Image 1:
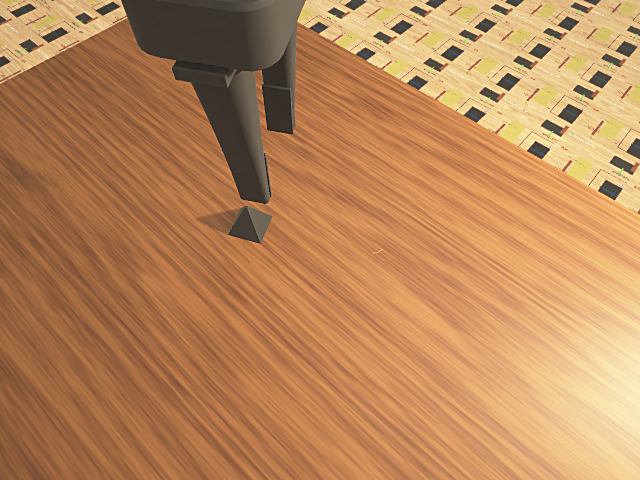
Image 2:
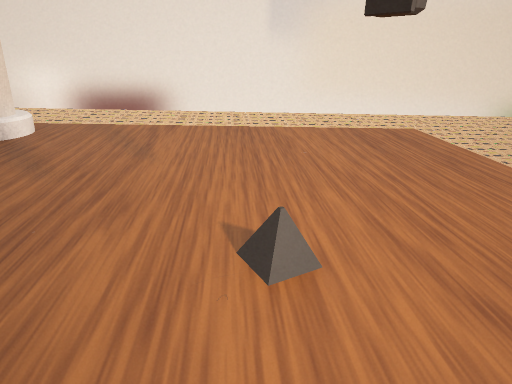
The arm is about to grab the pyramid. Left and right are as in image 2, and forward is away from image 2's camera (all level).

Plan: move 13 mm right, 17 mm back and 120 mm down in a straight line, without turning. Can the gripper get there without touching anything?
No
